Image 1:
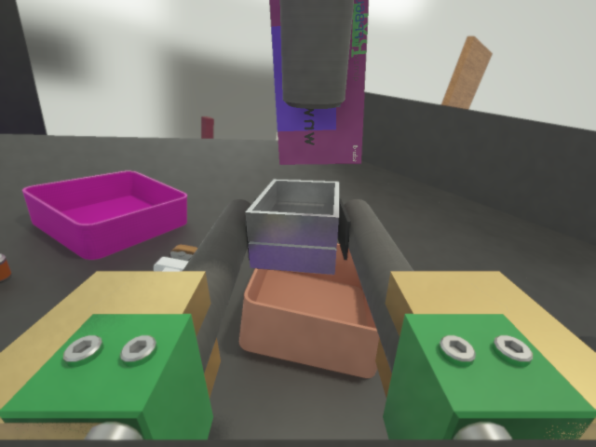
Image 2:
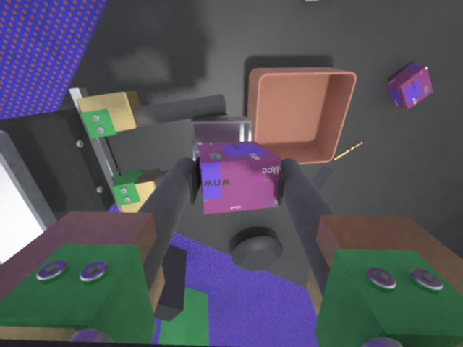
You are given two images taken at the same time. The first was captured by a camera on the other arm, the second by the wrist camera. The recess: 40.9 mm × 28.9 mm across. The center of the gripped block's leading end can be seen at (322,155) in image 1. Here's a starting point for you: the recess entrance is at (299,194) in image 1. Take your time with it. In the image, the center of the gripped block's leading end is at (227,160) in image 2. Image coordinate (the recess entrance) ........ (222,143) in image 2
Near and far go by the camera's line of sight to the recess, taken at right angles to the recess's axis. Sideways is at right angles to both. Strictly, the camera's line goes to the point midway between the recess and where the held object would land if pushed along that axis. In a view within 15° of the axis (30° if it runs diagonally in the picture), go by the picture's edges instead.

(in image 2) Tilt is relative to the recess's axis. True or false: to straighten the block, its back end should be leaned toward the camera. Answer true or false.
false

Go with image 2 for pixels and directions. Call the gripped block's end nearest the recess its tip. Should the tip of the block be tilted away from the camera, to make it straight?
No

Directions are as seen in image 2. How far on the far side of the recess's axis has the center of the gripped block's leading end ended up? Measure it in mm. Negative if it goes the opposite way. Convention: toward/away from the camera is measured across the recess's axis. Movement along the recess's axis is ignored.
9

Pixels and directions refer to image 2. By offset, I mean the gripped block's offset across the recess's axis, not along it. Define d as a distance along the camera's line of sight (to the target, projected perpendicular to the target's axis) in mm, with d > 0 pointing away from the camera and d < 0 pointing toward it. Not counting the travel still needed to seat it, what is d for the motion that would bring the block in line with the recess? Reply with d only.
-9

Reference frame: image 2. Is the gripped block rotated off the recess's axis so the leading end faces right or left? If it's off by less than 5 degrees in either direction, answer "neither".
neither

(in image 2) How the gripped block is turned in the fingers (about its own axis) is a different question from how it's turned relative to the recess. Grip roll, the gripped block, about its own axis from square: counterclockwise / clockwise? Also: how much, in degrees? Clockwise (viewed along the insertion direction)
Counterclockwise, 1 degree
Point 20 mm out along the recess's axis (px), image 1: (299,145)
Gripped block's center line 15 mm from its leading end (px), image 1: (322,114)
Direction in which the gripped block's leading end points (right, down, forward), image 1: [0.04, 0.93, 0.38]
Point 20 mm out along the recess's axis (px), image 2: (225,150)
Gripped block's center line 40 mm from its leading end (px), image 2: (239,181)
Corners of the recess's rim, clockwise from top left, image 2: (193,124), (249,123), (248,160), (195,162)
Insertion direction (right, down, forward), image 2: [-0.15, -0.37, 0.92]
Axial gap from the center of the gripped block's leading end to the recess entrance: 16 mm
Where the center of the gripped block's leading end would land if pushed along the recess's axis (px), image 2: (224,154)
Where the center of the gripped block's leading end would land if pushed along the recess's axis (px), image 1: (321,194)
